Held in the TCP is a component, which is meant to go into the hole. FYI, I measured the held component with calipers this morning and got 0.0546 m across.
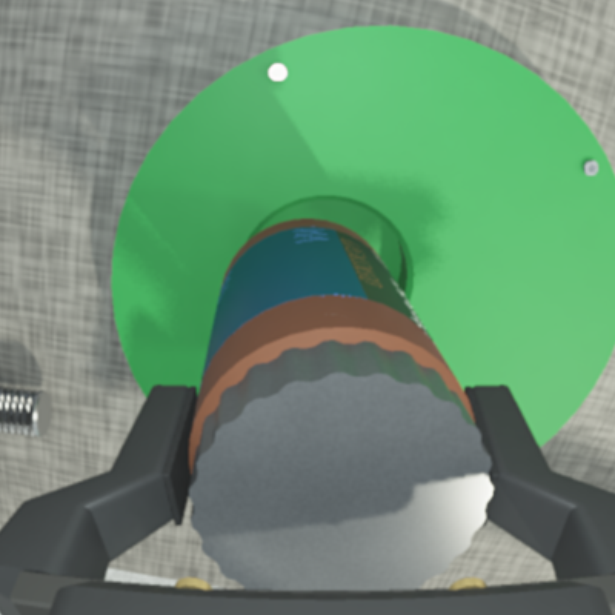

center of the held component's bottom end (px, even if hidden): (305, 300)
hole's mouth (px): (325, 281)
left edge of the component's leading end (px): (227, 307)
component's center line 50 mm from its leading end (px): (318, 369)
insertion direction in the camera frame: [-0.04, -0.49, 0.87]
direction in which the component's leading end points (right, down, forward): [-0.10, -0.42, 0.90]
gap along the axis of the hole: 13.6 mm
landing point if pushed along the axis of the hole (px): (305, 284)
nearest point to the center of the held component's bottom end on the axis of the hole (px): (327, 297)
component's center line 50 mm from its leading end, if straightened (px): (307, 383)

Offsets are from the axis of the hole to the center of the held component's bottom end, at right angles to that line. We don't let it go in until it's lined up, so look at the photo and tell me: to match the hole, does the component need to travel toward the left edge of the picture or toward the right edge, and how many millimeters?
Toward the right edge, 6.9 mm

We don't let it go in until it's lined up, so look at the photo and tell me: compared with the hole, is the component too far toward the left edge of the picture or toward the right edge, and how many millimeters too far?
Toward the left edge, 6.9 mm

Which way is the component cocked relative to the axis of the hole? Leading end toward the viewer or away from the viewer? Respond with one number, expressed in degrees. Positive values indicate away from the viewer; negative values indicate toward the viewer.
+4.2

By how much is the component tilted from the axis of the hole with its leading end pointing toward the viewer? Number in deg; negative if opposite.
-4.2

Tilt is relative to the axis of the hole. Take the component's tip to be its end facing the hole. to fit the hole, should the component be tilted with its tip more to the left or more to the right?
right

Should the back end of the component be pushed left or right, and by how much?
Left, 3.4°
